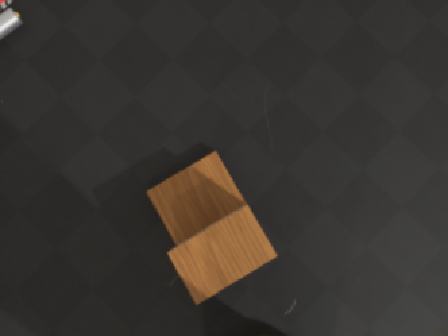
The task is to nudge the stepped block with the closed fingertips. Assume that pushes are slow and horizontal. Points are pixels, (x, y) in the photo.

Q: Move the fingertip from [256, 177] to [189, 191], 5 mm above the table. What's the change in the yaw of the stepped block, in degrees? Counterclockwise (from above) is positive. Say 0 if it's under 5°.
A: 44
